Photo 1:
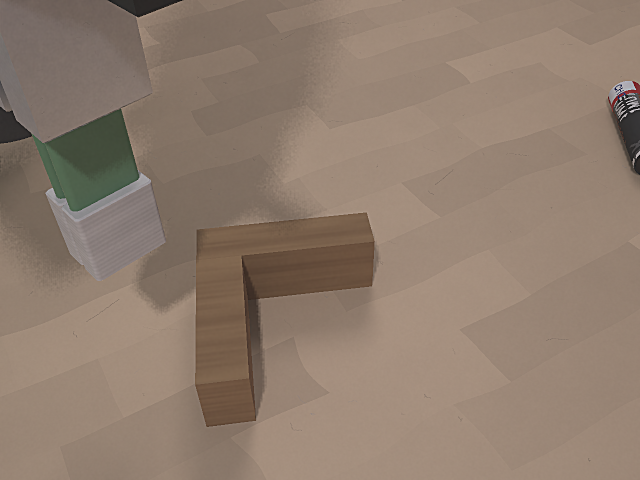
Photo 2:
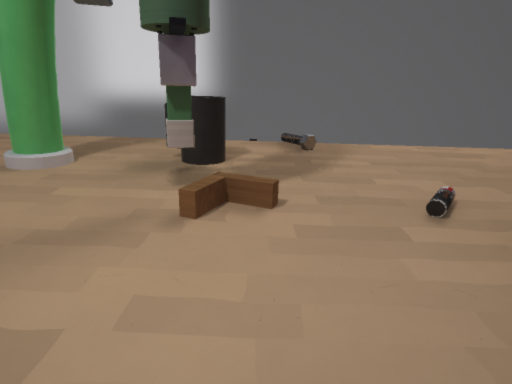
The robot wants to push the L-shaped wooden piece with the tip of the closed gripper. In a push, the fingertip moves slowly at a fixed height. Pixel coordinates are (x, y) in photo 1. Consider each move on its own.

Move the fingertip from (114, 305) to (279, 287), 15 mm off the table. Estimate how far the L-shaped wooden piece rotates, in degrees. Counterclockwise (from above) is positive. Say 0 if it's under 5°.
0

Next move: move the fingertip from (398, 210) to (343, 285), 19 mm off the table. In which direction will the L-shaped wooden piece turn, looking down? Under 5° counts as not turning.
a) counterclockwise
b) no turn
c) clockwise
c

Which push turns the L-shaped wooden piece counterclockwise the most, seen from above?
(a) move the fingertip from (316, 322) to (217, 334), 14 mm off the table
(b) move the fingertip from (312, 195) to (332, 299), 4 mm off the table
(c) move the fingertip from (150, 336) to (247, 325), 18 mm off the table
(c)
